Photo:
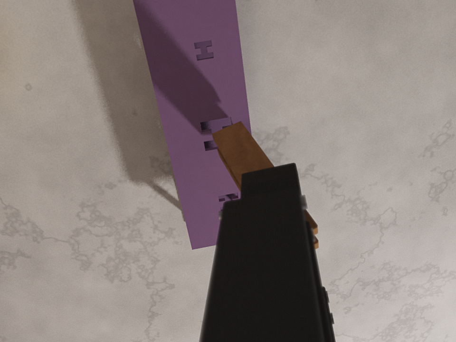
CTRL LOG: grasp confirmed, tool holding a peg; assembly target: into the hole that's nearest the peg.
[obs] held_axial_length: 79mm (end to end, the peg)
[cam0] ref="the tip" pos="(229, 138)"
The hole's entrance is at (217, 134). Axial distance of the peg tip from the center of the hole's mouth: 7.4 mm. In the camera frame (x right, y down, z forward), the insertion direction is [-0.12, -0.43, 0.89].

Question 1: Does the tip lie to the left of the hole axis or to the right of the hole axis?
Right

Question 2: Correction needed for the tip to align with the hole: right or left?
Left

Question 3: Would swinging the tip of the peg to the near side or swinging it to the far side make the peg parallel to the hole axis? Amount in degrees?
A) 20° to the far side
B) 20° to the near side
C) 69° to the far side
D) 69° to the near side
A

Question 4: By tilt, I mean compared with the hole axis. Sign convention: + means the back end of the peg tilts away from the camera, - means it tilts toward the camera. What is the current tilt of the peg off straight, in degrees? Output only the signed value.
+20

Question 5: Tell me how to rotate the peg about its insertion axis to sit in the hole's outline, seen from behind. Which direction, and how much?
Clockwise, 9 degrees

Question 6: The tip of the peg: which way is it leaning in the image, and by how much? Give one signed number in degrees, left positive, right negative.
10°
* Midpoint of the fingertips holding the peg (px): (277, 200)
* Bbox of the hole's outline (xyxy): [200, 117, 234, 150]
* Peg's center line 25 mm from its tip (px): (247, 165)
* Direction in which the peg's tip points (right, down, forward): [-0.37, -0.64, 0.68]
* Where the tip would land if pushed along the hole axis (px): (227, 133)
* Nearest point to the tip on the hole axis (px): (219, 138)
